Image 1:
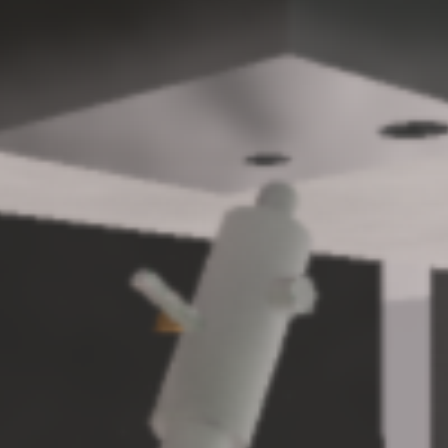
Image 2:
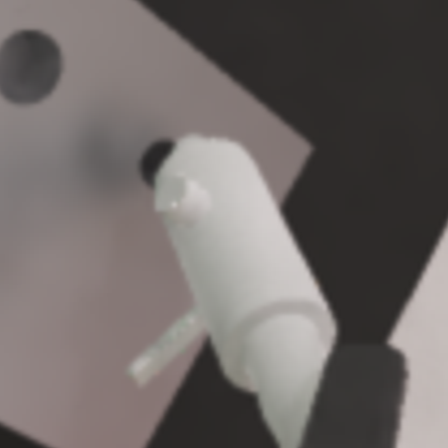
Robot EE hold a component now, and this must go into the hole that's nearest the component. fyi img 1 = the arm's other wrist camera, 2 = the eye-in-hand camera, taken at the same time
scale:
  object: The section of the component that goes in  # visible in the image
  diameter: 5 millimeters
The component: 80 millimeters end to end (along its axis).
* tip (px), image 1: [281, 191]
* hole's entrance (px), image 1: [267, 160]
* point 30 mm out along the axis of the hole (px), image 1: [267, 413]
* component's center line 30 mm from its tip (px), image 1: [208, 407]
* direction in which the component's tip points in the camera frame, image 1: [0.31, -0.87, 0.39]
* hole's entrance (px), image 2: [161, 164]
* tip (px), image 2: [190, 150]
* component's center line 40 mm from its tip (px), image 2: [299, 390]
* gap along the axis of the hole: 3.4 mm
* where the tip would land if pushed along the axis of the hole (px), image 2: [172, 145]
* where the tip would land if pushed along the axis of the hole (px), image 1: [281, 163]
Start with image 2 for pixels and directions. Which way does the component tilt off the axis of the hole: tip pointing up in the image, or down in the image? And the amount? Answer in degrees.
up, 27°
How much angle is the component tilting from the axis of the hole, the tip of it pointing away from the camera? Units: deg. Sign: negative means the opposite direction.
12
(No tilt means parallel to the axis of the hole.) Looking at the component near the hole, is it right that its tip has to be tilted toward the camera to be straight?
Yes
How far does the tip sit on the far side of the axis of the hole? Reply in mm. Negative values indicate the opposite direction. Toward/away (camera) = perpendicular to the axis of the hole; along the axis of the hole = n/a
0.7
